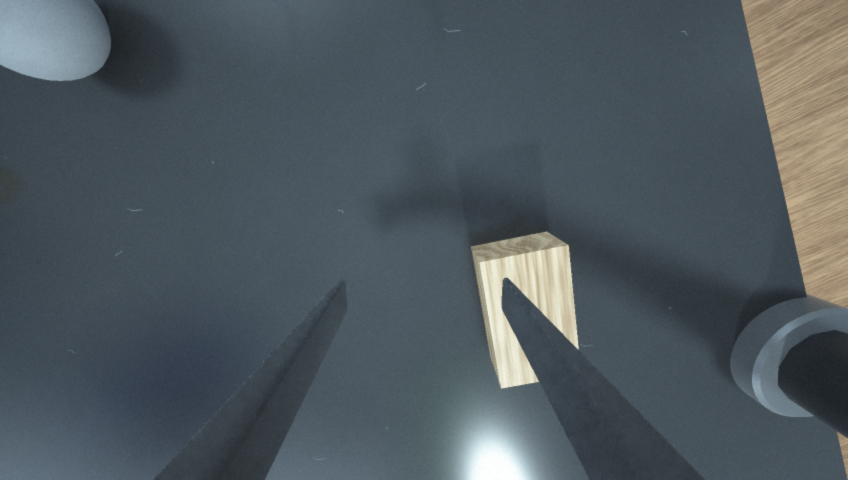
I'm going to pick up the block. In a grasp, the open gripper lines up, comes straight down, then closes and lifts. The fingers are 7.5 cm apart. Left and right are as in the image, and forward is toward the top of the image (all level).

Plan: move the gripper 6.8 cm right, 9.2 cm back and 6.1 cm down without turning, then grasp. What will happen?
It slips out as the fingers close.
